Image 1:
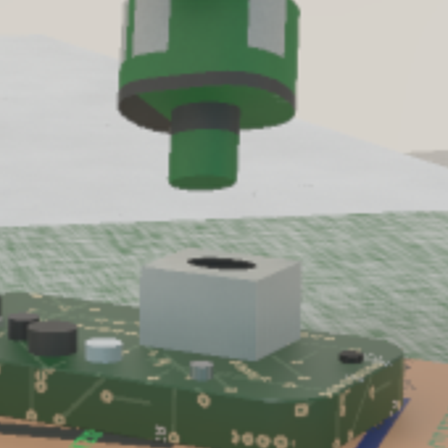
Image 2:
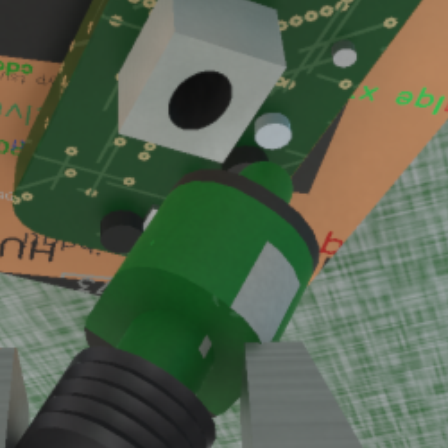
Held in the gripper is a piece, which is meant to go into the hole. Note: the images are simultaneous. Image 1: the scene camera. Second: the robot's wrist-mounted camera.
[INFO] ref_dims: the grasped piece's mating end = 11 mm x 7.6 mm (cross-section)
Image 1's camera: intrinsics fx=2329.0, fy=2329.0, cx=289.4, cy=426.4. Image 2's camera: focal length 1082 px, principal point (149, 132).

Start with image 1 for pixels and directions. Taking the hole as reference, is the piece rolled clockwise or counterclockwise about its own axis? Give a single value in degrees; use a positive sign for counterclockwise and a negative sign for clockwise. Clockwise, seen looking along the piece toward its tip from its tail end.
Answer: 2
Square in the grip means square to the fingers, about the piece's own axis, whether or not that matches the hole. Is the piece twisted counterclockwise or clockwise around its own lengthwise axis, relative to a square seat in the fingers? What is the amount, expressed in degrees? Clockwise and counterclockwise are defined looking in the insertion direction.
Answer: 23° clockwise
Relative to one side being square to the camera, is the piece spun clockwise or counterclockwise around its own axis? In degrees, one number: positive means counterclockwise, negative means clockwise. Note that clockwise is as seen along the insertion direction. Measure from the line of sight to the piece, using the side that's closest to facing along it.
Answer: -25
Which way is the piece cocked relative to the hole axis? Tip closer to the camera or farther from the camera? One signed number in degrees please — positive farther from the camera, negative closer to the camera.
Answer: -28
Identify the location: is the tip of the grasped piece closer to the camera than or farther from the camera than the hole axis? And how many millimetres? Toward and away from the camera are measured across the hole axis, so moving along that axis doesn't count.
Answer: 8 mm closer
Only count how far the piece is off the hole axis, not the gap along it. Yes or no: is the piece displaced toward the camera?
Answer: Yes
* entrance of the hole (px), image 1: (221, 263)
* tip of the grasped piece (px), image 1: (202, 183)
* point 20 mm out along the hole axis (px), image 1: (224, 136)
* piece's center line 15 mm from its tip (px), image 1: (207, 89)
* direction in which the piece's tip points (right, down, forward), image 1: [-0.04, 0.98, -0.21]
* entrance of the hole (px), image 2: (200, 101)
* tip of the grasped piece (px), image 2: (264, 187)
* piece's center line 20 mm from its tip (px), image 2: (199, 297)
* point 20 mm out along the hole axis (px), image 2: (208, 209)
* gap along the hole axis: 14 mm
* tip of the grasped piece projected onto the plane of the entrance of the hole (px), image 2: (254, 114)
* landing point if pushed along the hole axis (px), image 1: (201, 273)
